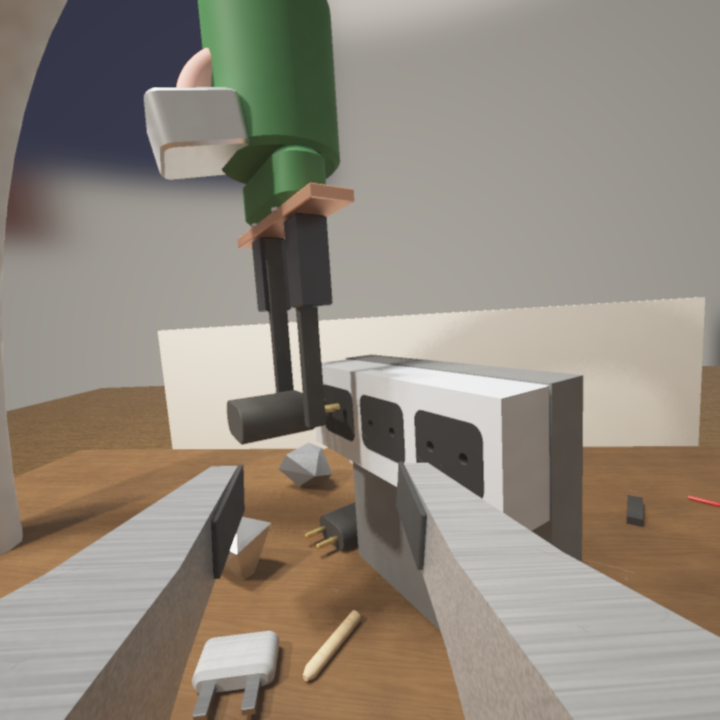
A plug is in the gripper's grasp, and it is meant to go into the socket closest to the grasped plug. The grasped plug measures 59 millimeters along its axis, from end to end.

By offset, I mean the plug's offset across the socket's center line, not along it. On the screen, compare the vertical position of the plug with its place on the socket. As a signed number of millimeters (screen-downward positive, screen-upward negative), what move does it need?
+5 mm
